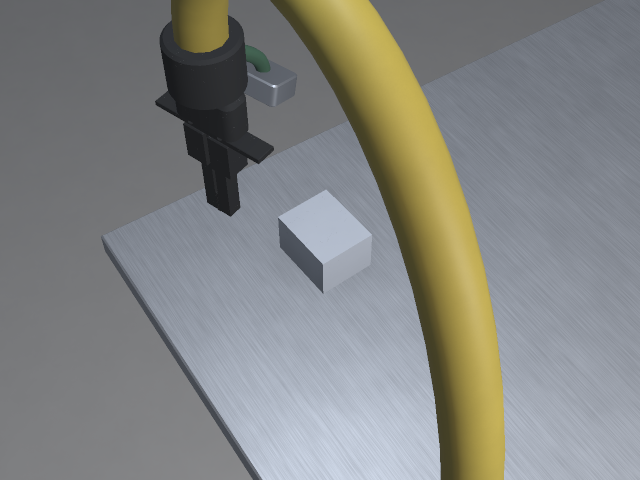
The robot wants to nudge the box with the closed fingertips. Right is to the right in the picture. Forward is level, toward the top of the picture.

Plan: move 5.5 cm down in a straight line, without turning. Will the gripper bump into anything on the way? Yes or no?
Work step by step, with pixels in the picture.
Path of the gripper's tip: [223, 206] to [228, 241]
Height above the table: 7.4 cm to 1.9 cm
Nothing is in the way.
Answer: No
